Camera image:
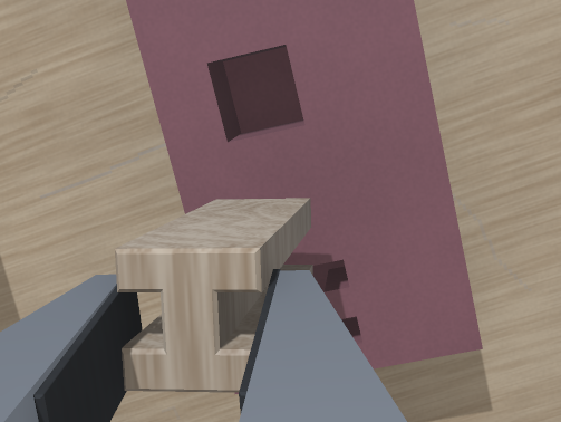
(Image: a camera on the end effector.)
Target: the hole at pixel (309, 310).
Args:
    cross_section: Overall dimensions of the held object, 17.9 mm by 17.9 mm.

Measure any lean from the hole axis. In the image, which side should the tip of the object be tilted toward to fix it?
Left
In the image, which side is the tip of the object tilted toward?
Right
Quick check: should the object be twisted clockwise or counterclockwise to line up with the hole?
counterclockwise
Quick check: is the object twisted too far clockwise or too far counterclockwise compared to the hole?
clockwise
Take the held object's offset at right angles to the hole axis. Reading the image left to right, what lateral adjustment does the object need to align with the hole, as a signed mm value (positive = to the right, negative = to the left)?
+12.6 mm
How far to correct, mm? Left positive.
-12.6 mm
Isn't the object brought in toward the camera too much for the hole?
Yes
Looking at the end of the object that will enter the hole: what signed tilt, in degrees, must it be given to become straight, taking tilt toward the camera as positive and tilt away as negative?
4°
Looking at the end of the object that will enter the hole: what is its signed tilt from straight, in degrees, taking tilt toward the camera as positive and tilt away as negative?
-4°
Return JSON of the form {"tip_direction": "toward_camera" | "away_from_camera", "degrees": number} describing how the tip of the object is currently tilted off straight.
{"tip_direction": "away_from_camera", "degrees": 4}
